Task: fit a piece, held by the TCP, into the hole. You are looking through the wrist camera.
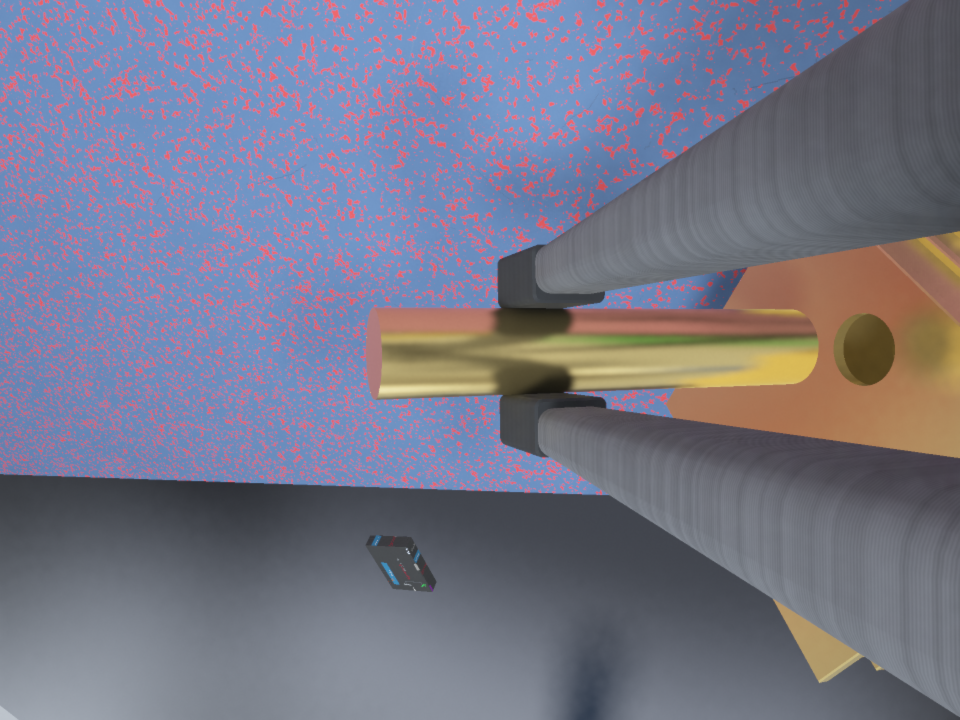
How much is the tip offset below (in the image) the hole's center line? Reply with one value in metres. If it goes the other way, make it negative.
-0.0010
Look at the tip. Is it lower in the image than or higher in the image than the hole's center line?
Higher
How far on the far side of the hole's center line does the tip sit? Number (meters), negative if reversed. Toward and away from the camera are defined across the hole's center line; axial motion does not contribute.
0.0002
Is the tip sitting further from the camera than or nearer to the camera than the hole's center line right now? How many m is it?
0.0002 m further
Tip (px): (789, 346)
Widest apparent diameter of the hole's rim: 73 px
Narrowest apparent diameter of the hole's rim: 61 px
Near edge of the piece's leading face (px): (818, 346)
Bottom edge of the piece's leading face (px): (790, 383)
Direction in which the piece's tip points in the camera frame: [0.95, -0.02, 0.32]
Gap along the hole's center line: 0.0223 m
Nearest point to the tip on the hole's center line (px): (789, 350)
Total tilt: 0°
